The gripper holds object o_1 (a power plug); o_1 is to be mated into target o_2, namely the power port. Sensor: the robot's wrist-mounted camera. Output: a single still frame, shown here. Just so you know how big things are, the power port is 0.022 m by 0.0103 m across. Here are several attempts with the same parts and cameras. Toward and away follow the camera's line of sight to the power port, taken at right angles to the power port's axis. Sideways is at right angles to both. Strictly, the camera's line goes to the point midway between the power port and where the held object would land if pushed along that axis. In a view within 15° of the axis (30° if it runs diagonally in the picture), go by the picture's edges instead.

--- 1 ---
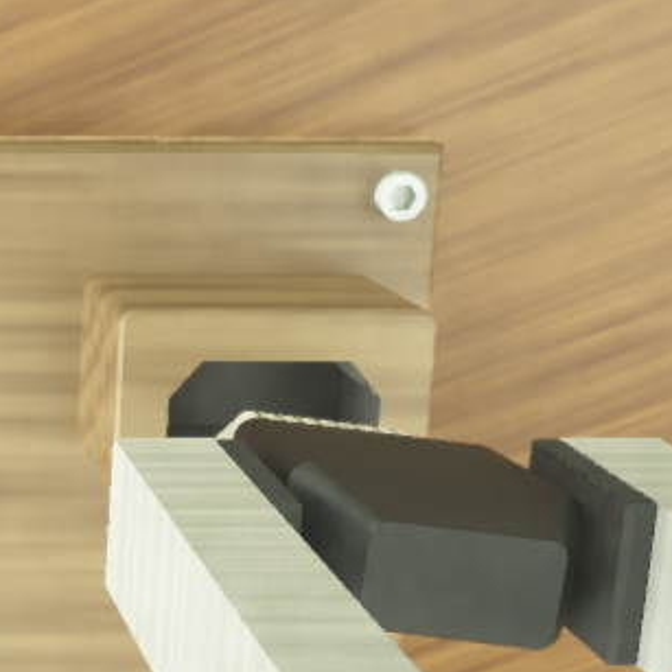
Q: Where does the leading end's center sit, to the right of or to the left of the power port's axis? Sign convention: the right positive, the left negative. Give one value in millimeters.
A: 0
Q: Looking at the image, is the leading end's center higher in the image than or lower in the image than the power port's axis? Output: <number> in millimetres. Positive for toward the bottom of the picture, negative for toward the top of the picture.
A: 2
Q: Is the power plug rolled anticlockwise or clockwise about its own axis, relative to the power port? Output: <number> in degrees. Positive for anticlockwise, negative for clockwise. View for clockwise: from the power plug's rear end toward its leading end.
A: -7
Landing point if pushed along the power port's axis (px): (271, 429)
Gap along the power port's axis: 11 mm

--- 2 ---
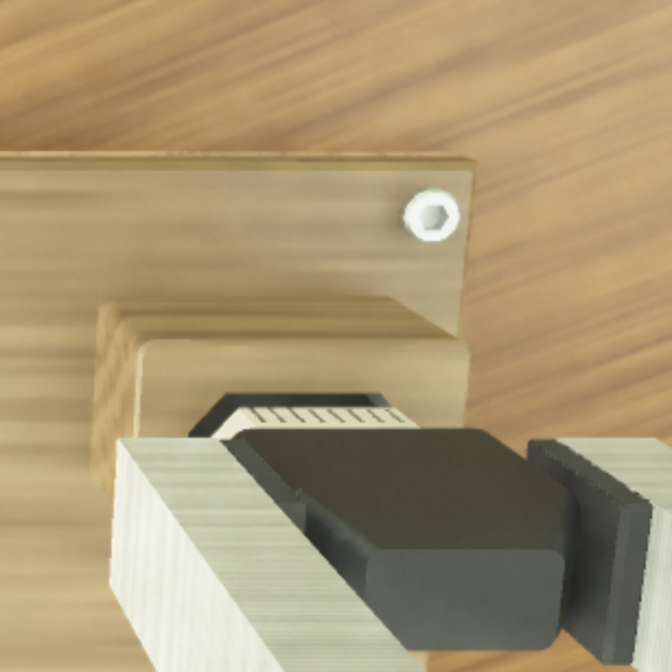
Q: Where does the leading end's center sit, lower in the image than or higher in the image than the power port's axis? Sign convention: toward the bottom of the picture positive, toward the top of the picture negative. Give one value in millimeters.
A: 0
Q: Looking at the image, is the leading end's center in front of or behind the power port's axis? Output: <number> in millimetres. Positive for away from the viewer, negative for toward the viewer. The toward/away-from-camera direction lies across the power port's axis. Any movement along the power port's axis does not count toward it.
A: 0
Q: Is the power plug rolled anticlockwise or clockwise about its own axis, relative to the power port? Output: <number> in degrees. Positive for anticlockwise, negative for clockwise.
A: 0
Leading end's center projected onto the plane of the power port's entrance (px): (299, 443)
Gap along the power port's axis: 3 mm

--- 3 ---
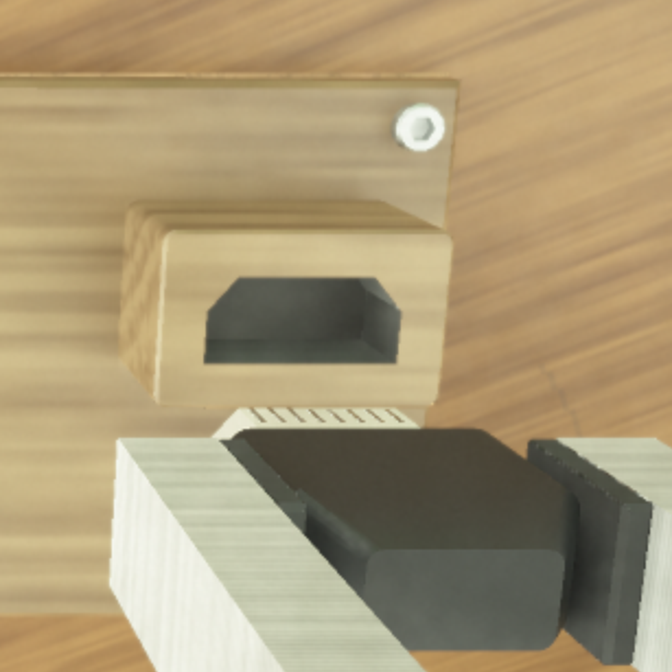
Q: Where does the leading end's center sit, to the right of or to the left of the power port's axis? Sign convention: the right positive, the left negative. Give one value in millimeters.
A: -9
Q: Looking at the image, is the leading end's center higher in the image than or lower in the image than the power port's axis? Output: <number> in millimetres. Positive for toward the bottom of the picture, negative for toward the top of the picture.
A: 6
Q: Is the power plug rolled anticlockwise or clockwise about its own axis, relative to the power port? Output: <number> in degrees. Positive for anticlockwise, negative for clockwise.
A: 0
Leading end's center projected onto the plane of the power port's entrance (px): (223, 370)
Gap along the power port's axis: 25 mm

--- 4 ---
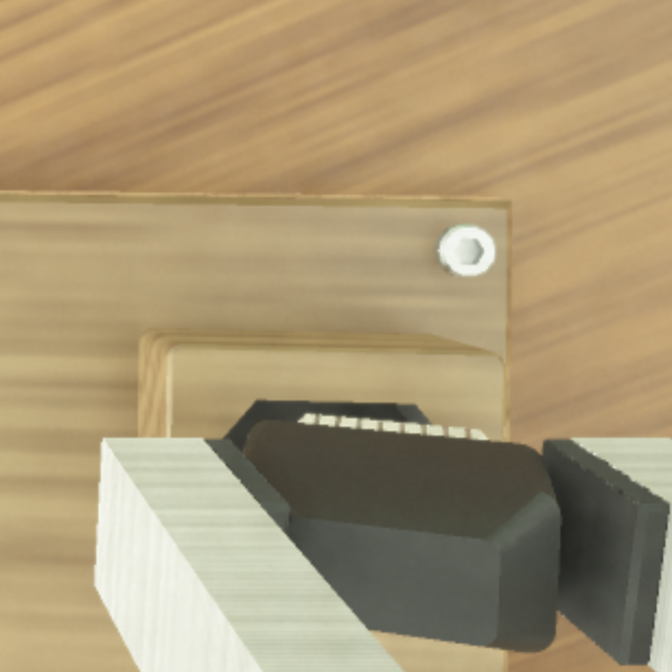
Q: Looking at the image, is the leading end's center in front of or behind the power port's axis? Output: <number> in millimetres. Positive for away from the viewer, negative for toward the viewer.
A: 3
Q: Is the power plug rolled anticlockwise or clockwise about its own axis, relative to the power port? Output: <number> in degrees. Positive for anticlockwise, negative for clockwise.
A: 0
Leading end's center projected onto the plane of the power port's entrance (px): (370, 459)
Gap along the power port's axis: 5 mm
